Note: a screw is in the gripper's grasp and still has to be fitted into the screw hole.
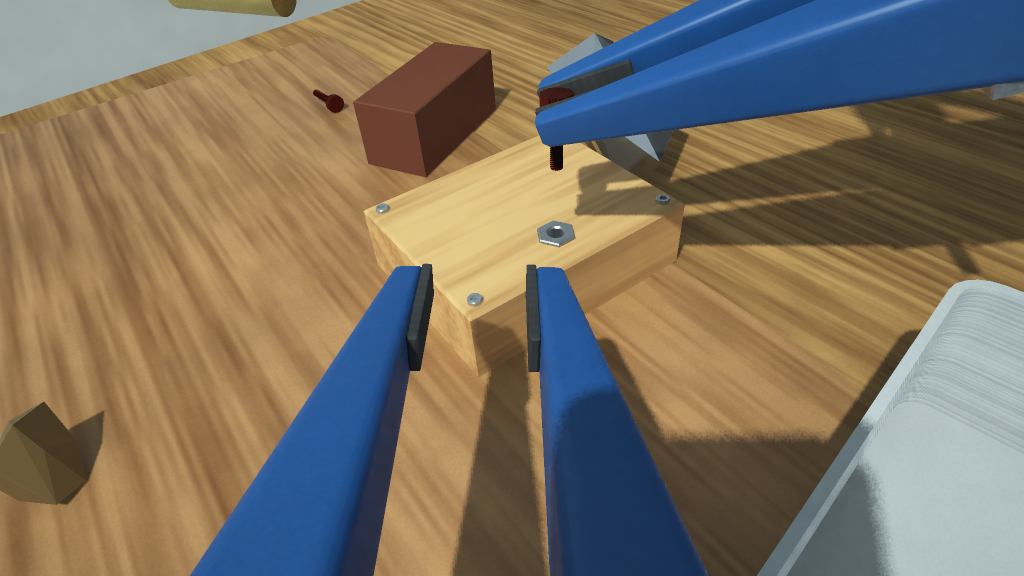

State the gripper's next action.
Swing the screw's top 7° to the near side, pivoting on its leading end. Move the screw 0.6 mm left and 7.6 mm to the far side. Then push it straight in.
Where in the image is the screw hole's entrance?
[555, 231]
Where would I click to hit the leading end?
[556, 168]
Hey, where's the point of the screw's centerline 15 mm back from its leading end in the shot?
[556, 119]
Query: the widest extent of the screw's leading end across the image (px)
13
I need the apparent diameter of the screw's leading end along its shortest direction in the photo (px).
6
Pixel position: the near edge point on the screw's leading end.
[556, 171]
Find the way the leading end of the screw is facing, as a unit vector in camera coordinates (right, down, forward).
[0.04, 0.81, 0.59]
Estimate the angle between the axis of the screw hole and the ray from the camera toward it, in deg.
52
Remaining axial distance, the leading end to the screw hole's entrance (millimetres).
30.0 mm
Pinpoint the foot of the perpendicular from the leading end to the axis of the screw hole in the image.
[554, 154]
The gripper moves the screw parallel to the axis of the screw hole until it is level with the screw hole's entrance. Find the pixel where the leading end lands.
[557, 245]
